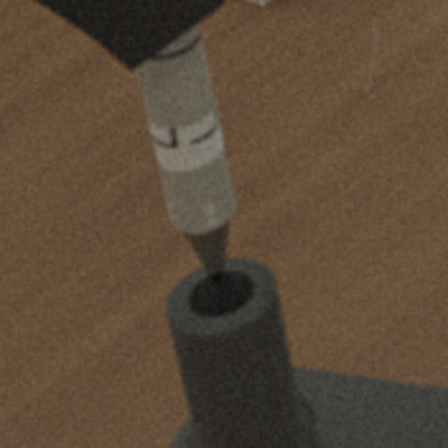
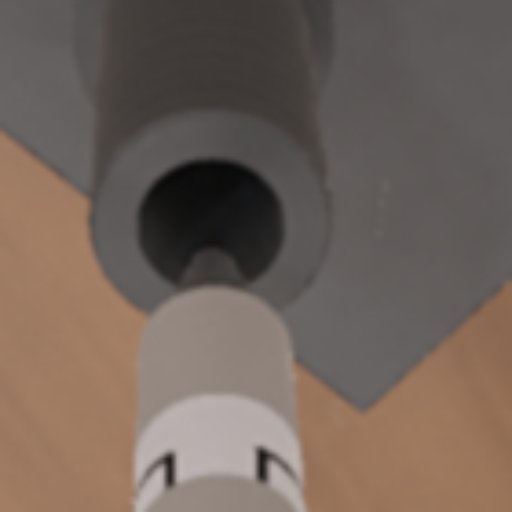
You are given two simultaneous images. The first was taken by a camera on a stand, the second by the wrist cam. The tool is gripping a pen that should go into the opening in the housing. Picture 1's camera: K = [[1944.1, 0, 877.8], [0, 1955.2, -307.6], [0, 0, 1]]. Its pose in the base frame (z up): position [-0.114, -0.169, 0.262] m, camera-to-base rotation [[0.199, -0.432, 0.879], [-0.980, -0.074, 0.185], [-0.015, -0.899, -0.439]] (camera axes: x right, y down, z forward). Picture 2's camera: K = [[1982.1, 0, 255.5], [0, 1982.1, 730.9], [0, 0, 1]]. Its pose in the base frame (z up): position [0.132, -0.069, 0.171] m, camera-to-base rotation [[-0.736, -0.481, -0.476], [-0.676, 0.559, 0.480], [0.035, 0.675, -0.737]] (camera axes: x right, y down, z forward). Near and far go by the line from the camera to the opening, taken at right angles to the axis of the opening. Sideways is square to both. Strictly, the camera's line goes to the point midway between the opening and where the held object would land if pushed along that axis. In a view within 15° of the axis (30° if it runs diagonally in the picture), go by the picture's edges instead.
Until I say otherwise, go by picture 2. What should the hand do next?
It's lined up and straight, so push it straight in.
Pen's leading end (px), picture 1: (219, 285)
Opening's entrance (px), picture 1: (221, 293)
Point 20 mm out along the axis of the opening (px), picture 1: (199, 190)
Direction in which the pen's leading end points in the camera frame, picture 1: [0.02, 0.90, 0.44]
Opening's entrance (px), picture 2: (210, 227)
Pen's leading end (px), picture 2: (211, 241)
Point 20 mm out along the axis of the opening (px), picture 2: (217, 392)
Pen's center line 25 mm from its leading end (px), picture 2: (217, 458)
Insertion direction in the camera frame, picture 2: [-0.04, -0.67, 0.74]
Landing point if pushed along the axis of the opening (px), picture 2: (210, 228)
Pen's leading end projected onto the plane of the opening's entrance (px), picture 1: (221, 293)
